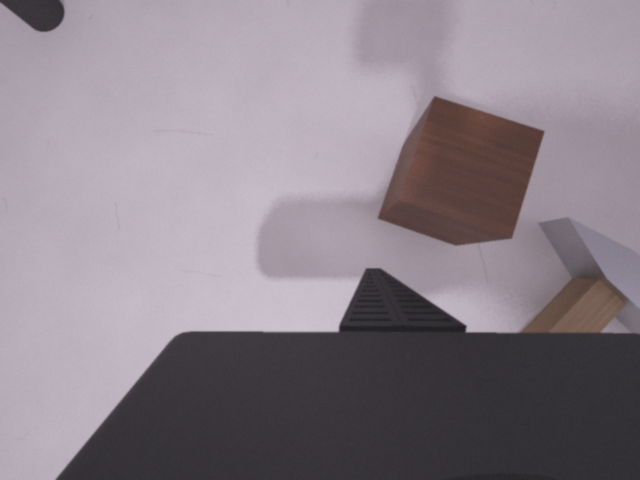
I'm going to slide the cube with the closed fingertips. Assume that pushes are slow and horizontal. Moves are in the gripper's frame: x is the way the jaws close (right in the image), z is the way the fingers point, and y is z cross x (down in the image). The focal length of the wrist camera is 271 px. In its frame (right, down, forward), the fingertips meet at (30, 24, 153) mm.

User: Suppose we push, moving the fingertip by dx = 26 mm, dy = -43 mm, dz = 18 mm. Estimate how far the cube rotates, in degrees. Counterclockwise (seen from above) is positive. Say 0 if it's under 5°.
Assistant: -14
